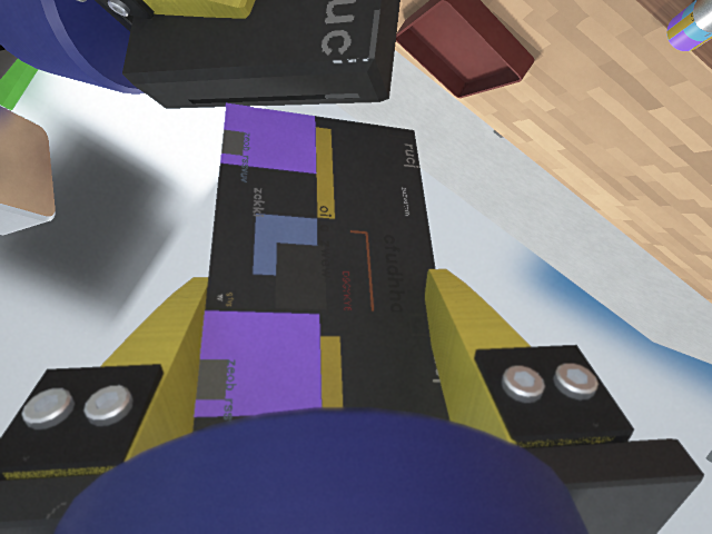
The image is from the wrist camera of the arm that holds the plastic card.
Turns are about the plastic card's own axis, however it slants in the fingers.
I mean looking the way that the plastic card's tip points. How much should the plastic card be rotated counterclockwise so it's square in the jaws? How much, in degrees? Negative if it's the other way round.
12
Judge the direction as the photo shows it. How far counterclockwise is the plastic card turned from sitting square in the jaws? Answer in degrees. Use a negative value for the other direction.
-12
